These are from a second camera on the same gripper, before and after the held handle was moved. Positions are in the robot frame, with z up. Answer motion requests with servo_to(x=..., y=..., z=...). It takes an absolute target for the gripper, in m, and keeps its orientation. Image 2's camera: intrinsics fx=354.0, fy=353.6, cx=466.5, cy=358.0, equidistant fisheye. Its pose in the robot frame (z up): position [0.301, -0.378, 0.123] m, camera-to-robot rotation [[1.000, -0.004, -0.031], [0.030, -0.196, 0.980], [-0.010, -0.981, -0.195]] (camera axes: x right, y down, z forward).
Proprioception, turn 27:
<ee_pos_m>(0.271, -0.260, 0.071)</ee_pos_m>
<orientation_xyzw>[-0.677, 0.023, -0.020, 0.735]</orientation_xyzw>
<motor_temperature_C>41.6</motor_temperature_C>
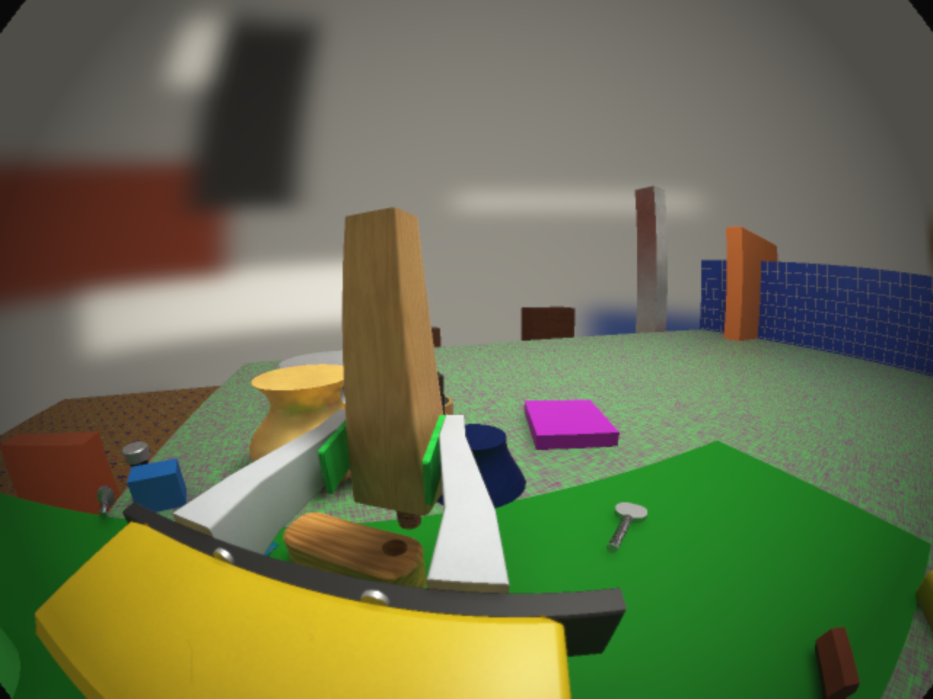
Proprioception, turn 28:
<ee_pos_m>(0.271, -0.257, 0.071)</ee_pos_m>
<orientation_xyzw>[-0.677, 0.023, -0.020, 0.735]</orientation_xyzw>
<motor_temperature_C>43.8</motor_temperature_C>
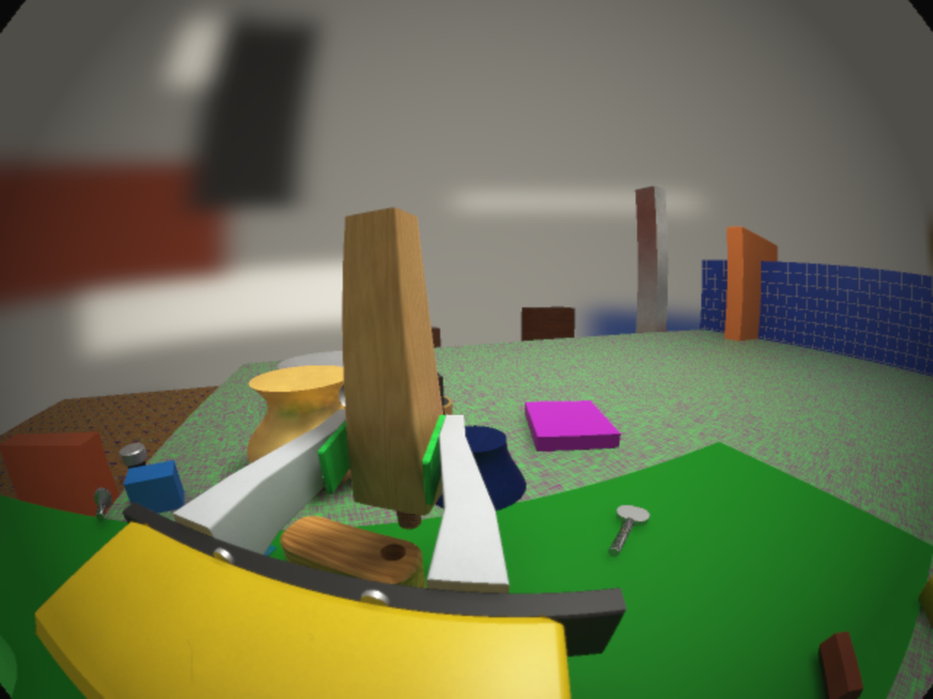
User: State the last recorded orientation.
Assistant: [-0.677, 0.023, -0.020, 0.735]
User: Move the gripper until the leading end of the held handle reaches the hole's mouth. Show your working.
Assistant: Now at (0.271, -0.257, 0.071)
Move by (-0.006, -0.009, -0.009)
x: 0.271 - 0.006 = 0.265
y: -0.257 - 0.009 = -0.266
z: 0.071 - 0.009 = 0.062
Answer: servo_to(x=0.265, y=-0.266, z=0.062)
